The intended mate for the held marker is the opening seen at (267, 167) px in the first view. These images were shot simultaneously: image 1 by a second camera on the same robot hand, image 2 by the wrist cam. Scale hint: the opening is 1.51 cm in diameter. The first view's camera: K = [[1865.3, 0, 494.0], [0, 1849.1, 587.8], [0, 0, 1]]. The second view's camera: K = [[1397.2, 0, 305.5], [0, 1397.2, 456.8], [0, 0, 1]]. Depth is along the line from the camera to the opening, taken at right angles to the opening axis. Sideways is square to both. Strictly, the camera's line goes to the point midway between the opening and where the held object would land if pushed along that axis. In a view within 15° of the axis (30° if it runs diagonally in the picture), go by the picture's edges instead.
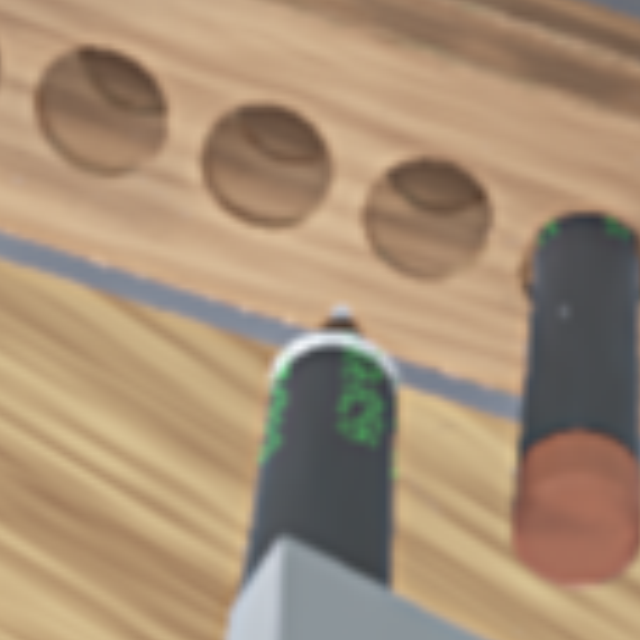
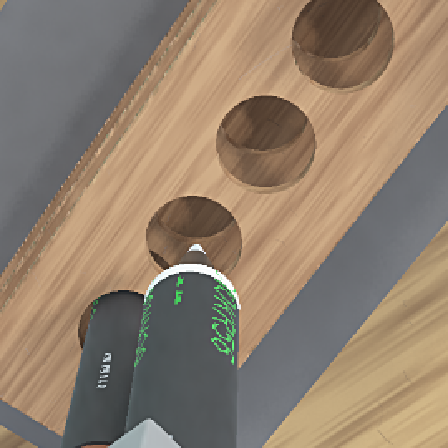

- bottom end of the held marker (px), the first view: (342, 311)
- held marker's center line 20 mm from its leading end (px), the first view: (334, 398)
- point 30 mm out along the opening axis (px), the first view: (219, 275)
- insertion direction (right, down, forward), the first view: [0.05, -0.55, 0.83]
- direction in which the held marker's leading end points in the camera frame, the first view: [-0.03, -0.54, 0.84]
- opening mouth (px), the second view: (265, 145)
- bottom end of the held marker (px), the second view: (196, 247)
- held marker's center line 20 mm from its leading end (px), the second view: (191, 313)
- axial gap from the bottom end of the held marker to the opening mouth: 22.4 mm
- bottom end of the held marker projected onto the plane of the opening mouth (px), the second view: (199, 198)
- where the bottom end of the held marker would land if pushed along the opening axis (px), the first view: (366, 228)
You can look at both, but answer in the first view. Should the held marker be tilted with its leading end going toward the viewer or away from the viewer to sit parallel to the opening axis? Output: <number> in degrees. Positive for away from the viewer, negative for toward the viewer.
-2.3
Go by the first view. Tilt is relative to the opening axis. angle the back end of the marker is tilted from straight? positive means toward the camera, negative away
+2.3°
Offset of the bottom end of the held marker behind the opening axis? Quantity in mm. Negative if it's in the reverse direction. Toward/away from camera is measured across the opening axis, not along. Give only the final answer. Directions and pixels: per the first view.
2.7
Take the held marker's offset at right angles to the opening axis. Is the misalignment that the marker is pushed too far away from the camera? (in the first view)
Yes
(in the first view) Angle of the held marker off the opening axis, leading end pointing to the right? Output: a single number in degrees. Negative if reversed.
-4.3
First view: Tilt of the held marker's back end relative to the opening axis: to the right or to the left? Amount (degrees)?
4.3° right
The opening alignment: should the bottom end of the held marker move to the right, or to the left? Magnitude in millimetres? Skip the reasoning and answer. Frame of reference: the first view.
12.7 mm left
